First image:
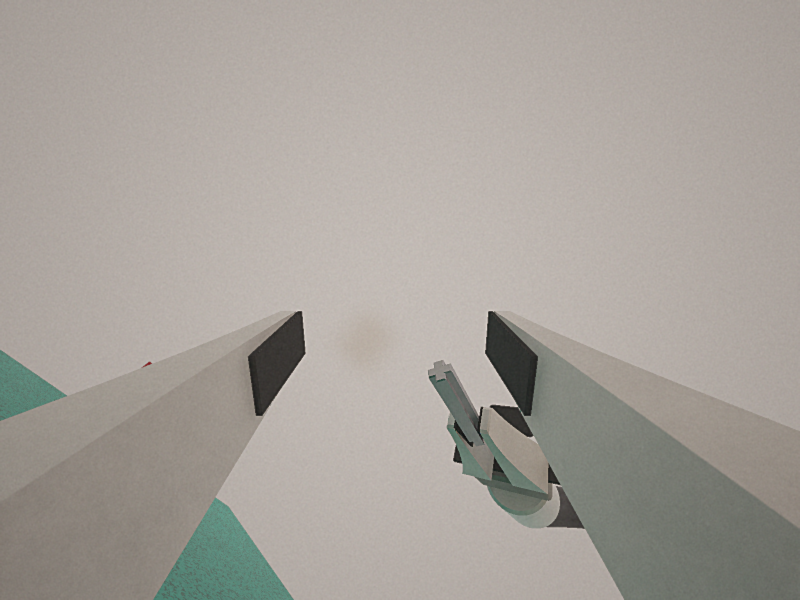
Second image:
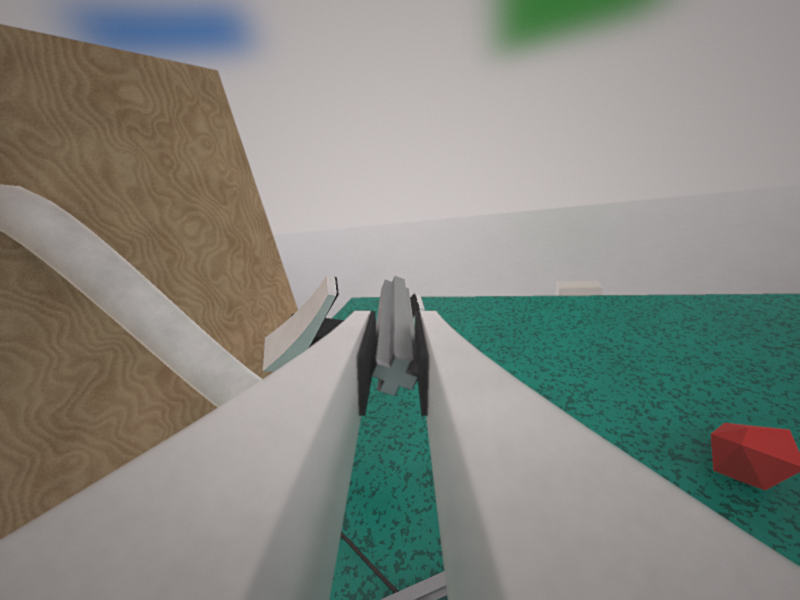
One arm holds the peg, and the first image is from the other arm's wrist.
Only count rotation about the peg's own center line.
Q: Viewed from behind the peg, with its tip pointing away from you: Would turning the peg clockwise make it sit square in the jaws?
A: no
